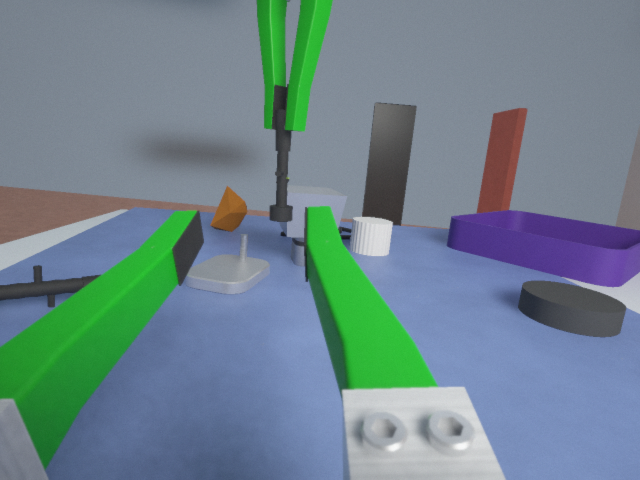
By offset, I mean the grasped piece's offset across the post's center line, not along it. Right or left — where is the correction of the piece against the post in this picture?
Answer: Left
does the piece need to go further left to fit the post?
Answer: yes
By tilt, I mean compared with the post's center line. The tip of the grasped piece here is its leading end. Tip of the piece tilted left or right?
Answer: Right
